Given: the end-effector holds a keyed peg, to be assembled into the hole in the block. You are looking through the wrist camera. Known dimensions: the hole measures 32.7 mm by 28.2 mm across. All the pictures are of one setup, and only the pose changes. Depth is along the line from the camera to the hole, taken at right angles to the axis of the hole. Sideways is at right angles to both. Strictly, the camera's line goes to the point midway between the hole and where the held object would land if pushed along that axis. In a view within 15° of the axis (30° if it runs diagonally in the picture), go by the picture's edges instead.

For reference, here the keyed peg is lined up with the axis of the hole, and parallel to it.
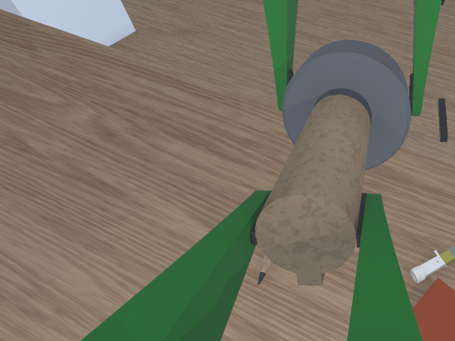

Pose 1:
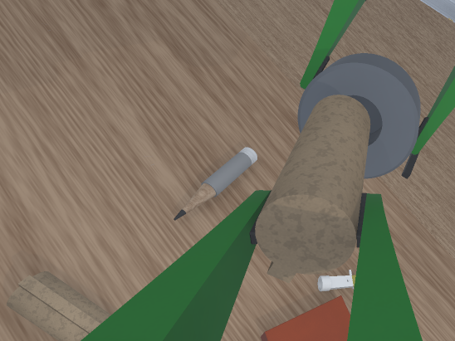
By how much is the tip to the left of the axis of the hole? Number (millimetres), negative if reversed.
+3
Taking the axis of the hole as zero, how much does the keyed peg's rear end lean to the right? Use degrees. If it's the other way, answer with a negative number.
+6
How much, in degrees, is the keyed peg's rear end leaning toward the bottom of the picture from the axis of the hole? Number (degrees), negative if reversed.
+4

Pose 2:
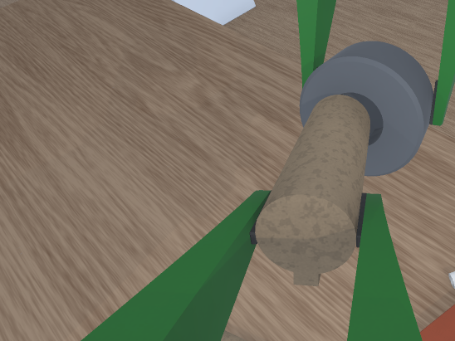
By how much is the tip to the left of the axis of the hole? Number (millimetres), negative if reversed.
+4
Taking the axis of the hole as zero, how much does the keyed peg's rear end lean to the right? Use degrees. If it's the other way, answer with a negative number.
+10
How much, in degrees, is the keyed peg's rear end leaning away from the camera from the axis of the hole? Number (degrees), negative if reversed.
-12

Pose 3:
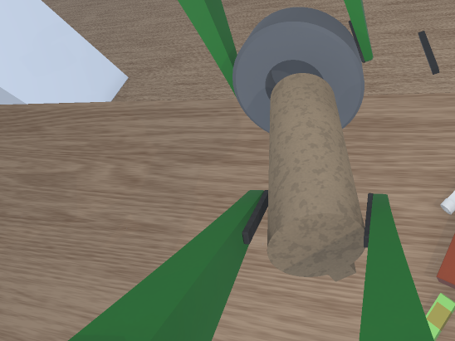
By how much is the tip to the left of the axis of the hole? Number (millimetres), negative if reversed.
-4
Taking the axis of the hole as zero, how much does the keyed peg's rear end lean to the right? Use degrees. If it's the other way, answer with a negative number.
+8
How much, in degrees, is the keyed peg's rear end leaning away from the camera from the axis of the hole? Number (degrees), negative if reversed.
+4

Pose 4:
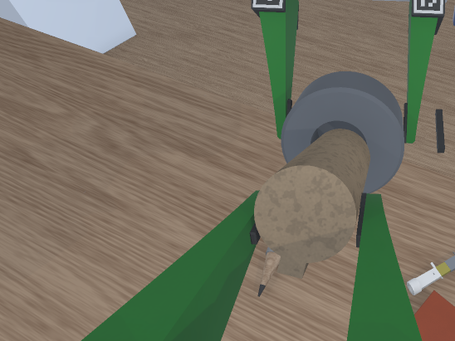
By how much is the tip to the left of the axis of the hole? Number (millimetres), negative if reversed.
-2
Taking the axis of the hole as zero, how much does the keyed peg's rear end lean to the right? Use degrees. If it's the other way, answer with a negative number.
-4
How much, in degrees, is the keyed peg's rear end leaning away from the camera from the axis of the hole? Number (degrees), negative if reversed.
-16

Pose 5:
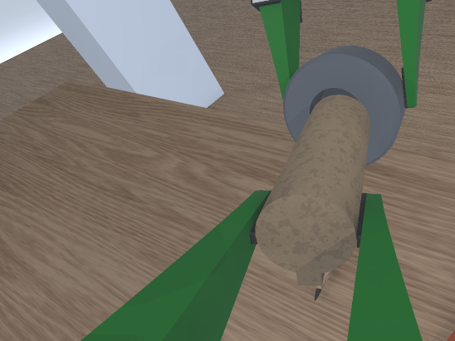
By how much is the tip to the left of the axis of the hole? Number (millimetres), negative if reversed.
-8
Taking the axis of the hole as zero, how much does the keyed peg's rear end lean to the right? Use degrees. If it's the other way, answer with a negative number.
+8
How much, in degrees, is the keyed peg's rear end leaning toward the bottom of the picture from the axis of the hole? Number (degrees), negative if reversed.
+4

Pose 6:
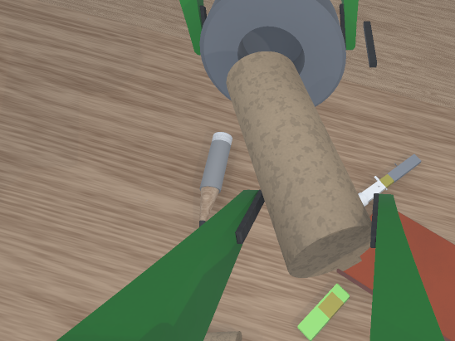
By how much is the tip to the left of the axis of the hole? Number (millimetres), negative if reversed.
+3
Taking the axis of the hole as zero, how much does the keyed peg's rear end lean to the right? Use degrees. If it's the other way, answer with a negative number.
+18
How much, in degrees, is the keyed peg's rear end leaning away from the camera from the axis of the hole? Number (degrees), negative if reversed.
+11

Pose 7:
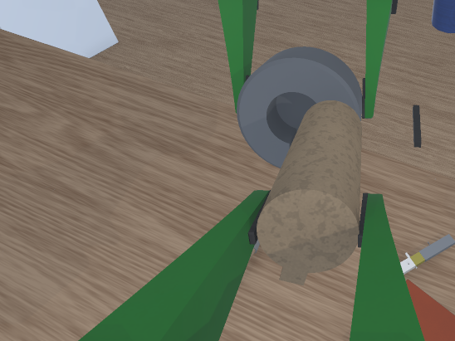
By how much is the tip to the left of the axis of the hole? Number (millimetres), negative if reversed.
-18
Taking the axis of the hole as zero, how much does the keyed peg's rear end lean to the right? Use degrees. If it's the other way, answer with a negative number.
+1
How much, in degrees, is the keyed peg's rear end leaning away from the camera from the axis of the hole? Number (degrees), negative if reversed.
-2
